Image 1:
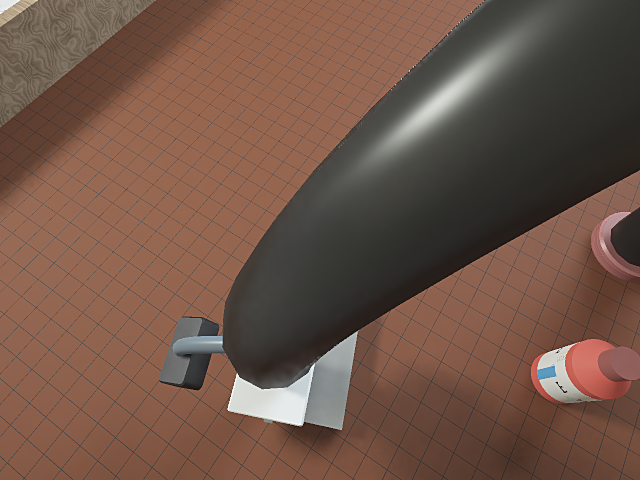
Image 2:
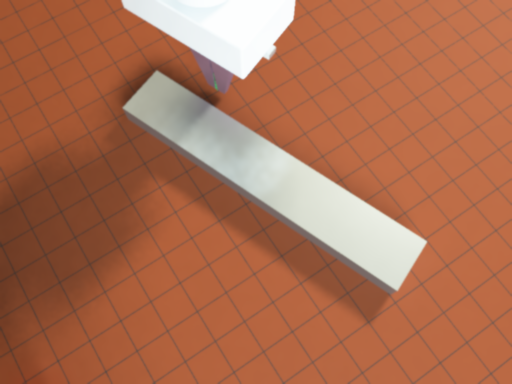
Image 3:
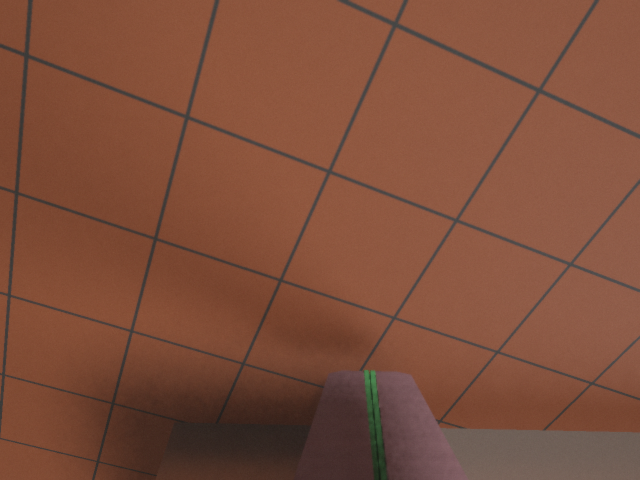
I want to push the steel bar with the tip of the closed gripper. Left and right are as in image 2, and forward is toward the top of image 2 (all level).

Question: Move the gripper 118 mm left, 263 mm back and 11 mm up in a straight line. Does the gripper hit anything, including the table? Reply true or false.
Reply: true
